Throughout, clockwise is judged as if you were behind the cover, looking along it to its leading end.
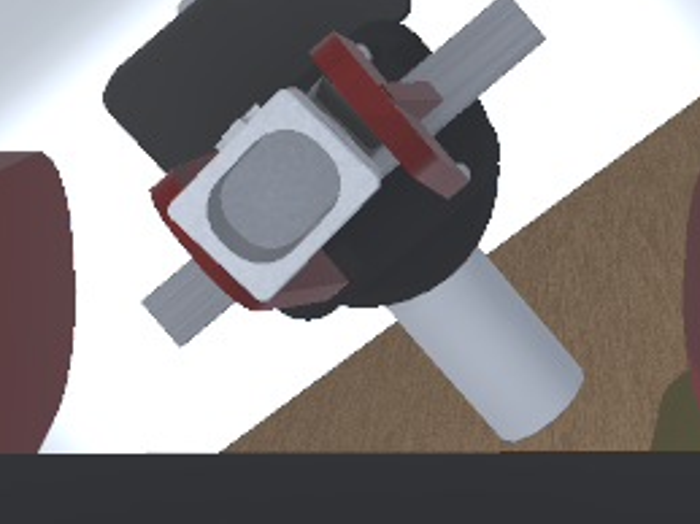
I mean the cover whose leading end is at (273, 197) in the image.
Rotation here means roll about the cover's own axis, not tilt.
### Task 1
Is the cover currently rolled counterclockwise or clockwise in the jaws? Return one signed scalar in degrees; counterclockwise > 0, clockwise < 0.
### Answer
-6

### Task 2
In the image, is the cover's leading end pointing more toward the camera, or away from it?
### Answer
toward

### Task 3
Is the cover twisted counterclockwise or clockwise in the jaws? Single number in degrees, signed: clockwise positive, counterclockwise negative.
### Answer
6
